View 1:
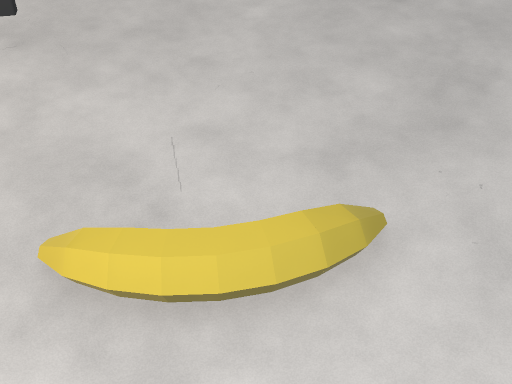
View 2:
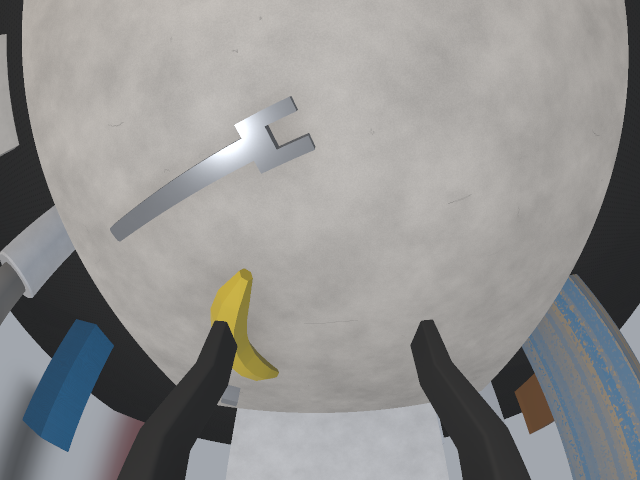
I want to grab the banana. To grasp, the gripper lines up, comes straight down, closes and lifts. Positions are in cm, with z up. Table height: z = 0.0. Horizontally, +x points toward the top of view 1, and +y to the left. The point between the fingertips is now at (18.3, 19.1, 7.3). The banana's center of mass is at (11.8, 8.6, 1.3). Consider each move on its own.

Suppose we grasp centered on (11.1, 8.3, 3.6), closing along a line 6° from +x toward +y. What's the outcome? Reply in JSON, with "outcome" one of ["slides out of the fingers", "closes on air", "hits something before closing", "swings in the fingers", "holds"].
{"outcome": "closes on air"}

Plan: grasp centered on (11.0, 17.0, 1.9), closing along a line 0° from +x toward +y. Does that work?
No.
